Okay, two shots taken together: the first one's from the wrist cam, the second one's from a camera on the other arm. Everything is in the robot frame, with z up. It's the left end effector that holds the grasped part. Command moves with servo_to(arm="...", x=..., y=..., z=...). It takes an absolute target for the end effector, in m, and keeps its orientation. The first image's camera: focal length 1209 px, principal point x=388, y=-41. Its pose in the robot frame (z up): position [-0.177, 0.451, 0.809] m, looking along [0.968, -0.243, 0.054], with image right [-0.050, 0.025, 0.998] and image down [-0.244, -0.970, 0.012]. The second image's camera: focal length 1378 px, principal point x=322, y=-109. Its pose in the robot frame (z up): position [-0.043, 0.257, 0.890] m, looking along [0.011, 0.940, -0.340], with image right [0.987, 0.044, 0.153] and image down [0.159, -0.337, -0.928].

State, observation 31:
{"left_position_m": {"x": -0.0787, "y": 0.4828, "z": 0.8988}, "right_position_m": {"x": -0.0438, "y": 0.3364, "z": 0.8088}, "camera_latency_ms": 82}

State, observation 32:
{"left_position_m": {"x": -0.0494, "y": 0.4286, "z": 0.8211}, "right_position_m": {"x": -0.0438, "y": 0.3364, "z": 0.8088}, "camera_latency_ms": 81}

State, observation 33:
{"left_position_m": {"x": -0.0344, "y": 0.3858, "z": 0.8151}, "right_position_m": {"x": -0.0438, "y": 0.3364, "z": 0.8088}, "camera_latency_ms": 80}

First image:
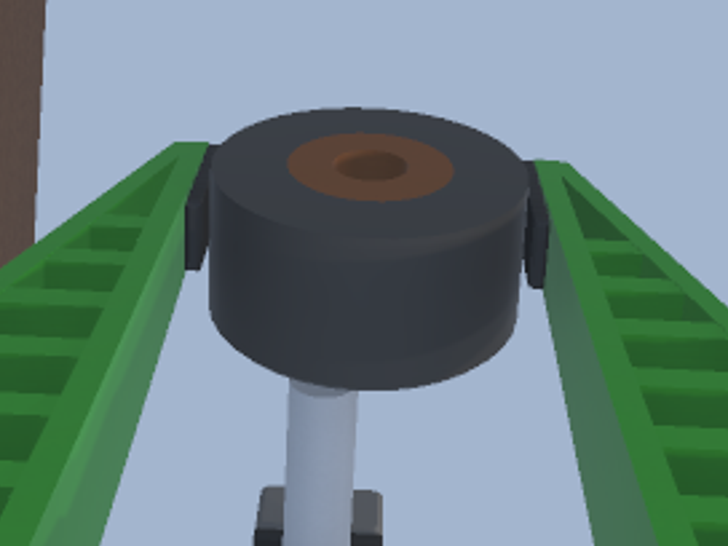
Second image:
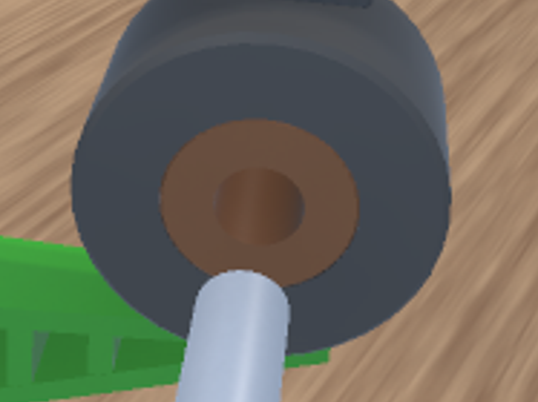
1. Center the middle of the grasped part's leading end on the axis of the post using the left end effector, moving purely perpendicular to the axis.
servo_to(arm="left", x=-0.0344, y=0.3859, z=0.8107)
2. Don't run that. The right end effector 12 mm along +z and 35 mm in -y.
servo_to(arm="right", x=-0.0438, y=0.3014, z=0.8208)
